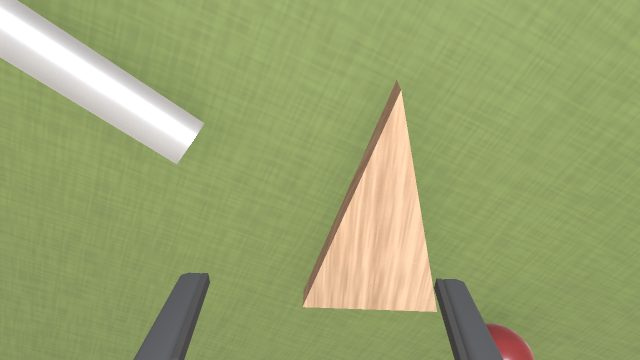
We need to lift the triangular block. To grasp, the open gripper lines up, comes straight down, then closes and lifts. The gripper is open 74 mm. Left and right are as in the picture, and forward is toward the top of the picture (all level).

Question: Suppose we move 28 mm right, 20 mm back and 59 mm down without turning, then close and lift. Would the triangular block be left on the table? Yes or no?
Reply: No

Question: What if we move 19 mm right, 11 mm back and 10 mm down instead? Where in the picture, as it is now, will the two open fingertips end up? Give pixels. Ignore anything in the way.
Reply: (272, 280) and (475, 285)

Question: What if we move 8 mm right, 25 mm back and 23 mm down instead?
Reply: (252, 280) and (432, 284)
